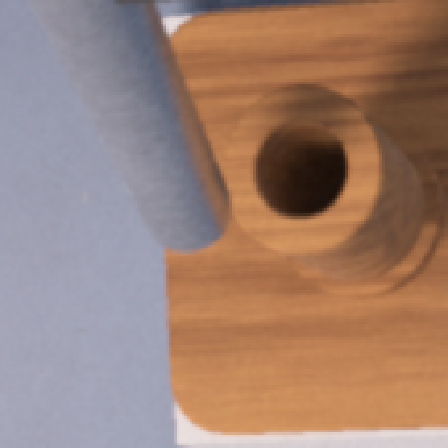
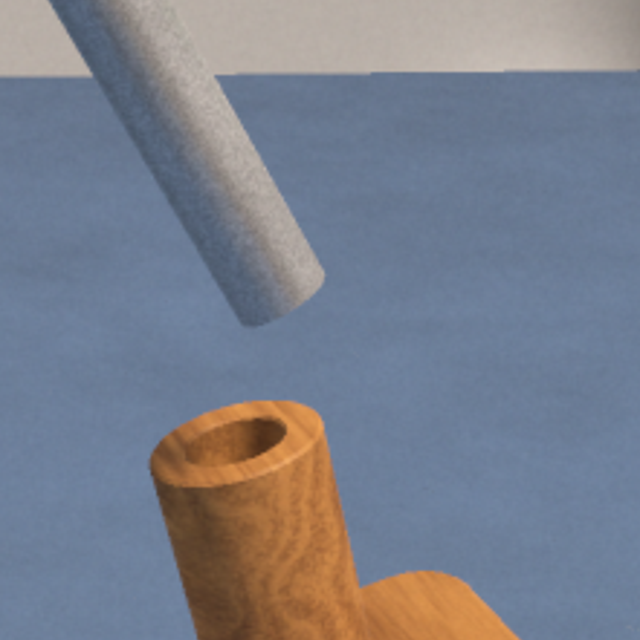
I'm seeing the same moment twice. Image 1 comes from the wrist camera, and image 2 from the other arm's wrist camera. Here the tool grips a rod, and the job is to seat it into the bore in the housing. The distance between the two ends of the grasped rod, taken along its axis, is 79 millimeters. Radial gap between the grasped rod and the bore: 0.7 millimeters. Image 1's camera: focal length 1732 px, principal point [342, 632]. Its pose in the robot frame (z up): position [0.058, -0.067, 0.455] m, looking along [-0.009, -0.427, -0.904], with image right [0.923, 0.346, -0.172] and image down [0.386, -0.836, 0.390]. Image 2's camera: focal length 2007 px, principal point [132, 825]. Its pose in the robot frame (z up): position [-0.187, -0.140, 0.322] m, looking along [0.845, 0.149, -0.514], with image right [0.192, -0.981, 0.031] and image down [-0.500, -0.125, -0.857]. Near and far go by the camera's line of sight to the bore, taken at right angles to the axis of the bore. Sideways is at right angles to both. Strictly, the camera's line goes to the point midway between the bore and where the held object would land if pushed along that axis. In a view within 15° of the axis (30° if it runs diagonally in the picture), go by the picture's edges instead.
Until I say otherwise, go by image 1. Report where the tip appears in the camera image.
[188, 210]
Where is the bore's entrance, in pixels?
[301, 169]
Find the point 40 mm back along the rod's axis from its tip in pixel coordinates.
[107, 31]
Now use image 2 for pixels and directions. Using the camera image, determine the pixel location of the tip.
[282, 298]
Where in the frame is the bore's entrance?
[234, 440]
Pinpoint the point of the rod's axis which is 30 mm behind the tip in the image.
[134, 42]
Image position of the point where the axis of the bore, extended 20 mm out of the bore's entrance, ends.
[192, 274]
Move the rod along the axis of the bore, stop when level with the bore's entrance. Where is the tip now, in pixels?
[316, 449]
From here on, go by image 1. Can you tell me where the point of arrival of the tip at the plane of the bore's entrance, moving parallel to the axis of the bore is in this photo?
[227, 229]
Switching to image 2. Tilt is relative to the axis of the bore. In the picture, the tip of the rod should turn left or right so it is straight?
left
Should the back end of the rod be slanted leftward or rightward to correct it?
It should be slanted rightward.
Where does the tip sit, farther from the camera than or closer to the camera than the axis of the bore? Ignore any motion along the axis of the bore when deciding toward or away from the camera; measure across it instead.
closer
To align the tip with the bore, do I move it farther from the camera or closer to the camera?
farther
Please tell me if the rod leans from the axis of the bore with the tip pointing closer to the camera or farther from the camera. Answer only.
closer
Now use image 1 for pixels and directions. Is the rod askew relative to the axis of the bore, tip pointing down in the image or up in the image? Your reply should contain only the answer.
down
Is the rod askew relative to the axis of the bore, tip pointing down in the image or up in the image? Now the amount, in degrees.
down, 16 degrees
